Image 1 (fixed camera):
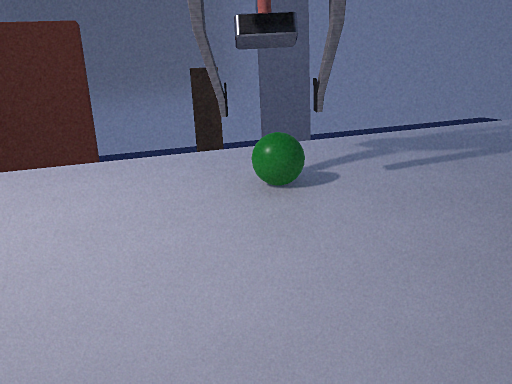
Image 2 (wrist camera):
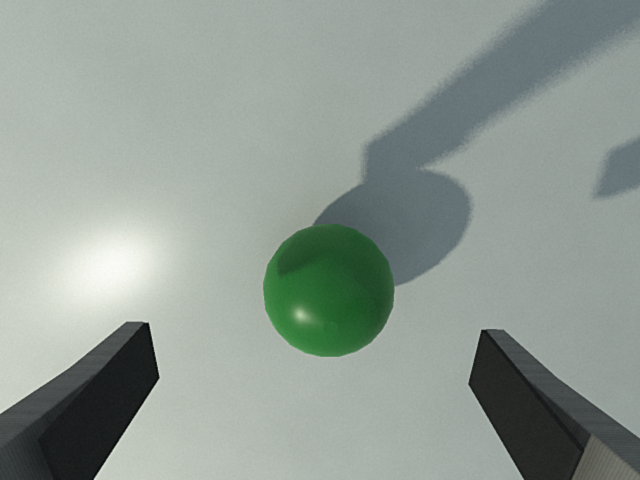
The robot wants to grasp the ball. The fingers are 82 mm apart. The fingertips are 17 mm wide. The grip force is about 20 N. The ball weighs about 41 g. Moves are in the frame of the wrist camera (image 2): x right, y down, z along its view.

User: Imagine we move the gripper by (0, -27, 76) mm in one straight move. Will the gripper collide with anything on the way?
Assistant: Yes

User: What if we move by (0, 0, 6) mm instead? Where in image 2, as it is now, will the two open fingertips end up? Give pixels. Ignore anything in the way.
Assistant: (167, 342) and (462, 348)

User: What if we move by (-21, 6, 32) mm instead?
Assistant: (145, 334) and (371, 339)

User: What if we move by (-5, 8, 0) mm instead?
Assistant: (136, 383) and (455, 389)

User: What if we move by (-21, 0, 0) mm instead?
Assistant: (71, 350) and (390, 357)

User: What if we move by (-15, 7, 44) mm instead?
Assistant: (177, 327) and (382, 331)

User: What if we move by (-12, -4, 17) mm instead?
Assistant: (144, 318) and (407, 323)

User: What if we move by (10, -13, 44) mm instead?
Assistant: (239, 277) and (443, 282)
